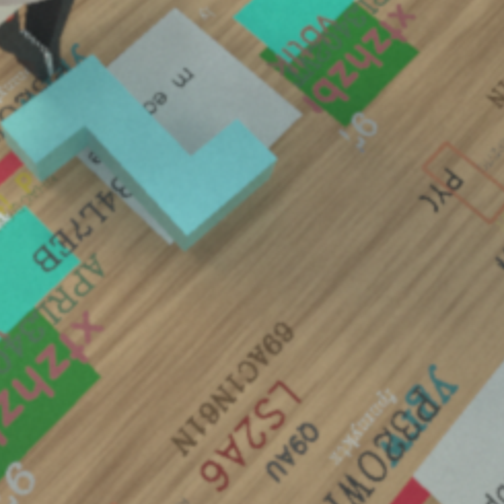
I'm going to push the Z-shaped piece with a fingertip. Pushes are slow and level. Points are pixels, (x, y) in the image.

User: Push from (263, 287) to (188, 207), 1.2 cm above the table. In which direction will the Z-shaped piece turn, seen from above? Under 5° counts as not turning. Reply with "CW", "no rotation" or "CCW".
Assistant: no rotation
